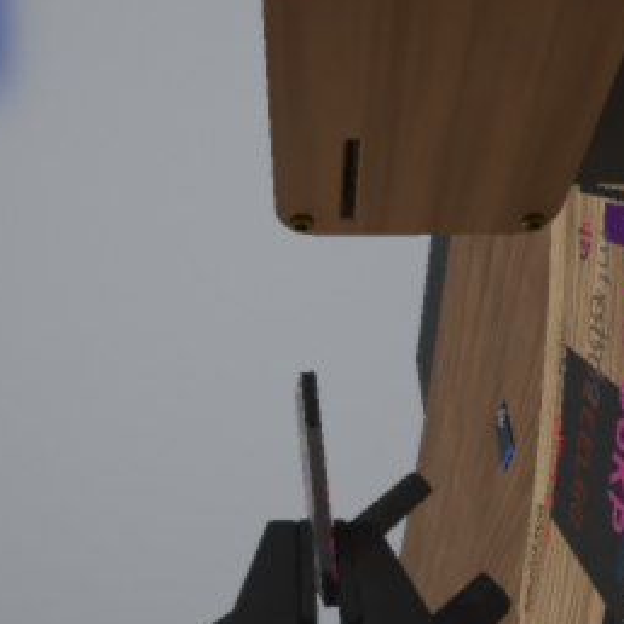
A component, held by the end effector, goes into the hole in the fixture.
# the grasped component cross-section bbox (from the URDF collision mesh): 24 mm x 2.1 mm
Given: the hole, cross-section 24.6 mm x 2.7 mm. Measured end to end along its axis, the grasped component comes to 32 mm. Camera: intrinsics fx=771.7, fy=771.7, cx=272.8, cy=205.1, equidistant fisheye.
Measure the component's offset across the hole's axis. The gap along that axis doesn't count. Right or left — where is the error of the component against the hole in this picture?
Left
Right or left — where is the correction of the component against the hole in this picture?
Right
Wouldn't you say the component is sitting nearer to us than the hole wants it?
Yes
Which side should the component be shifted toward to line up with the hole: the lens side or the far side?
the far side
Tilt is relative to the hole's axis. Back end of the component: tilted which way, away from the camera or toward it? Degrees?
Away from the camera, 17°
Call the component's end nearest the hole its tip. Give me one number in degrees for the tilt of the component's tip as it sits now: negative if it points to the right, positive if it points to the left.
+5°
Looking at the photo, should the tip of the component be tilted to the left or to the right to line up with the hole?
To the right.
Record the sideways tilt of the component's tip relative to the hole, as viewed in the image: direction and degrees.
Left, 5°
